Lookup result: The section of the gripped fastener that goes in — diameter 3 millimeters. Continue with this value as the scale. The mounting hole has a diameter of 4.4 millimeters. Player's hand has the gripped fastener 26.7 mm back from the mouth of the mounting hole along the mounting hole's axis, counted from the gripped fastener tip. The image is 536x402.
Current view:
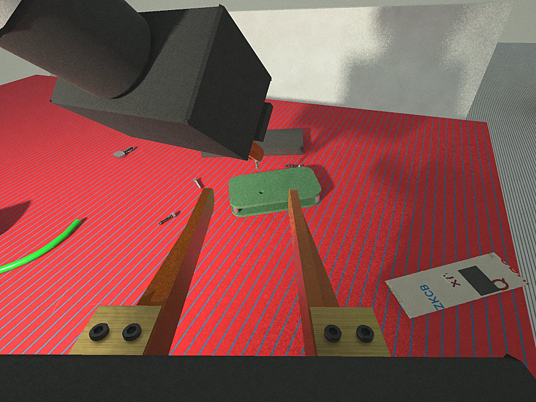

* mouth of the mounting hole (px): (261, 192)
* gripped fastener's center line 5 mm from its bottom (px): (257, 164)
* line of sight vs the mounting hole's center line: 52 degrees
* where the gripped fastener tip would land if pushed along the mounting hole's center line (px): (260, 189)
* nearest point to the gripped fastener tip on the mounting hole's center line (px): (259, 171)
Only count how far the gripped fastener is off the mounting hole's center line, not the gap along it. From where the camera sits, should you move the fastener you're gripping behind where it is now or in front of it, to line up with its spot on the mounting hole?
In front
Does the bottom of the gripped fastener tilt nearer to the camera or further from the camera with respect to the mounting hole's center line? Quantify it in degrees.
Can't tell exactly from this view: probably between 26 degrees nearer and 19 degrees further. A closer look or another angle would help.
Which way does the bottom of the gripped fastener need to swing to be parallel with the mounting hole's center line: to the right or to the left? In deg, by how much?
Can't tell exactly from this view: probably between 12 degrees left and 17 degrees right. A closer look or another angle would help.
